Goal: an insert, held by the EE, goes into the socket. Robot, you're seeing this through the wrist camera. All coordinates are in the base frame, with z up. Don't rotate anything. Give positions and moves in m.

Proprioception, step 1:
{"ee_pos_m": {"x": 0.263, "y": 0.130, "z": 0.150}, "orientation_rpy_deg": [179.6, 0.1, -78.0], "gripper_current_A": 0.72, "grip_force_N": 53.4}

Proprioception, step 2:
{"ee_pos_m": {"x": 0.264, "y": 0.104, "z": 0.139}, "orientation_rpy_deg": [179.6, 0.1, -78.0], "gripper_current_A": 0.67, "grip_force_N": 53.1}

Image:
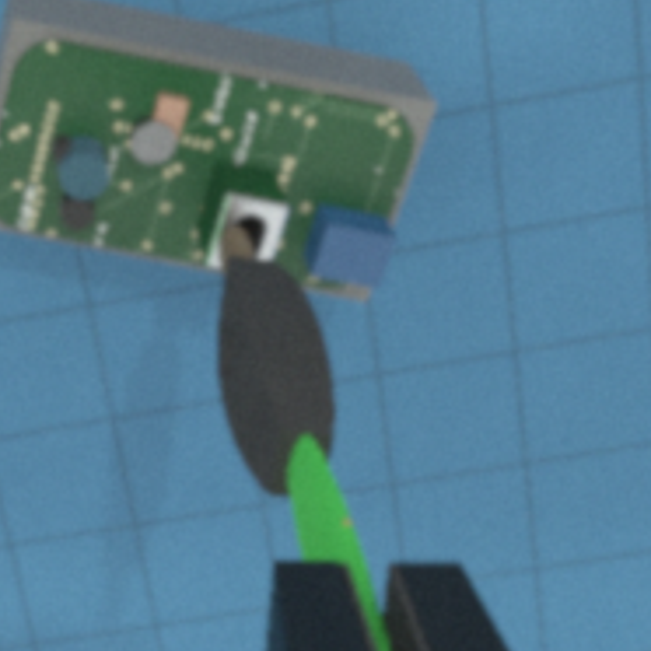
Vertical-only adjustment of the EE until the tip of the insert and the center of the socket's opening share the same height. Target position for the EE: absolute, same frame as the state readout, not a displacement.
{"x": 0.264, "y": 0.104, "z": 0.137}
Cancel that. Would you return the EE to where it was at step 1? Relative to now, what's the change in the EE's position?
{"x": -0.001, "y": 0.026, "z": 0.011}
